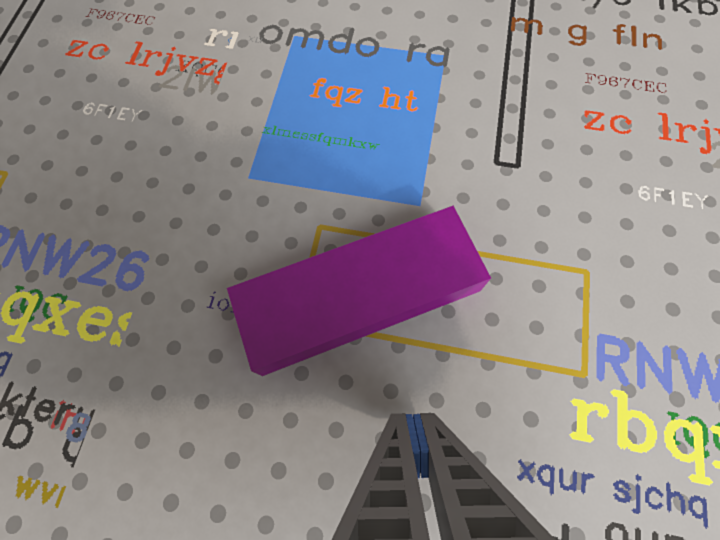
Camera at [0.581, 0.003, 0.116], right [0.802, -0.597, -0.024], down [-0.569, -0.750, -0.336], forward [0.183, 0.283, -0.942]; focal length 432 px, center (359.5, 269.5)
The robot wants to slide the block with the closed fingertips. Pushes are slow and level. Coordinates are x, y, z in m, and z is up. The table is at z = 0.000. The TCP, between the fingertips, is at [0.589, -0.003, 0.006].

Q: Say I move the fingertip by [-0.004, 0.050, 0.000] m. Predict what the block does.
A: It slides, and turns clockwise by about 40° (seen from above).

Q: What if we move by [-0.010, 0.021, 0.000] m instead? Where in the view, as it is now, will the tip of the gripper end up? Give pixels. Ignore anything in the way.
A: [328, 378]

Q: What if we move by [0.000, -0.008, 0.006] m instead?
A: [436, 454]
